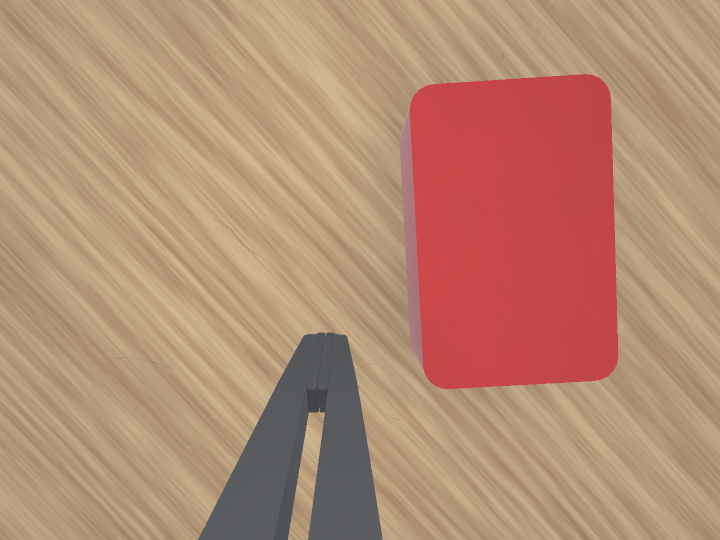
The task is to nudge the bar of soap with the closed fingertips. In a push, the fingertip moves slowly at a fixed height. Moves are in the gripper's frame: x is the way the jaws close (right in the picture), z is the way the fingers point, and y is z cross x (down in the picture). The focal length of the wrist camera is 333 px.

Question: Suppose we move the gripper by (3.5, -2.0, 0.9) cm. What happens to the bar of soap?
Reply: It slides along with almost no turn.

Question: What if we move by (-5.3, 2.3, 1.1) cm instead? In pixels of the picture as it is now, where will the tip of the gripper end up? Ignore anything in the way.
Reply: (179, 372)

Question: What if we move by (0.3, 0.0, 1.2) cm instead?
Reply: (340, 318)
